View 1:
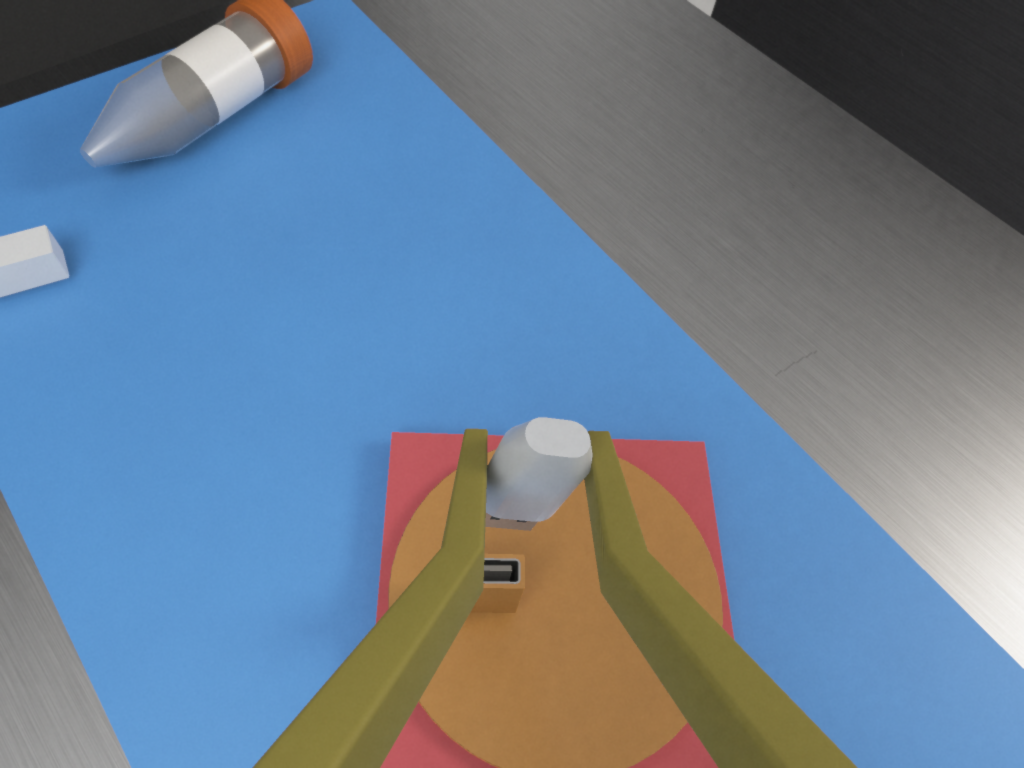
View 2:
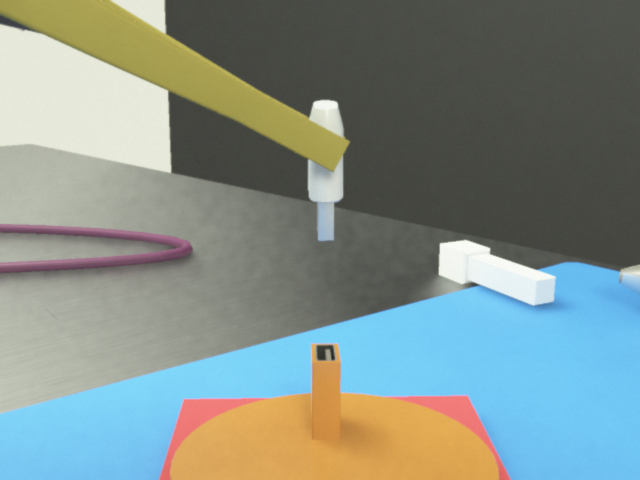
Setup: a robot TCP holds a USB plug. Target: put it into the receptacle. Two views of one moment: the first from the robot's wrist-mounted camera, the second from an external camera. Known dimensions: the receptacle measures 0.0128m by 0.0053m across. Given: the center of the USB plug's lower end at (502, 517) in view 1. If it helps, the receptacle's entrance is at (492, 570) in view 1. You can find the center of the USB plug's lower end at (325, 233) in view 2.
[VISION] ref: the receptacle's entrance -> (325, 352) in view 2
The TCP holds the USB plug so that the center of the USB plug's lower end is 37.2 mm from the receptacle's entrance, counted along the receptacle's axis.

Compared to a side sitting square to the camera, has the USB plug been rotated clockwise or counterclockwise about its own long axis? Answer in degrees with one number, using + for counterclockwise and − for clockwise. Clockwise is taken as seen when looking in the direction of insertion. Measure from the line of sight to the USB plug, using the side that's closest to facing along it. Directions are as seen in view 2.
2
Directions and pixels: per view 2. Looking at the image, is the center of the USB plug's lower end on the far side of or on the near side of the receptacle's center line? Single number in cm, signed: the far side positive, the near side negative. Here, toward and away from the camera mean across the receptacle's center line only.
0.02
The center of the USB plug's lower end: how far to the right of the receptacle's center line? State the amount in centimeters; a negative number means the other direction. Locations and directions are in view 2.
-0.02
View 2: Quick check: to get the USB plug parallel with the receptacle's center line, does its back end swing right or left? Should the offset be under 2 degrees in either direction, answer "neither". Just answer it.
neither
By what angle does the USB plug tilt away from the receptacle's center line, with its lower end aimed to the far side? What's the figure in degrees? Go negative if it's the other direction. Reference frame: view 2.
9
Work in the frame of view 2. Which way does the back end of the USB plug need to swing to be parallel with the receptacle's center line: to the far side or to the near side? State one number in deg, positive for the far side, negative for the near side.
9
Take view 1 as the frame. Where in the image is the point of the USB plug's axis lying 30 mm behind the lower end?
(543, 458)
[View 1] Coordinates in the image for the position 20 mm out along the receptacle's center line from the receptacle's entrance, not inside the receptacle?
(497, 544)
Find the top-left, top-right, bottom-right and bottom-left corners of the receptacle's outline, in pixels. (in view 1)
(466, 559), (518, 560), (518, 581), (466, 581)
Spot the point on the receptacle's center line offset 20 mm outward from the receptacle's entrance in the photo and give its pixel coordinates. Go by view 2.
(325, 289)
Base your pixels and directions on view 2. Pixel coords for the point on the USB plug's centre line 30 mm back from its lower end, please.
(325, 133)
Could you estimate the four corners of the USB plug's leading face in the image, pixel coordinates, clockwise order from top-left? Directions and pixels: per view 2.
(317, 225), (332, 225), (333, 240), (318, 241)
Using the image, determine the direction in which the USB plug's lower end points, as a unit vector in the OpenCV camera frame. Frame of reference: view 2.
[0.00, 0.92, 0.38]
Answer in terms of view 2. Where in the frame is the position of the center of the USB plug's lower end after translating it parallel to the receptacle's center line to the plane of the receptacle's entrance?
(324, 352)
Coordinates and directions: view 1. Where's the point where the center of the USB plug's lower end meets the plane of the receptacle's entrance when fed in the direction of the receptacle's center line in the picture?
(491, 571)
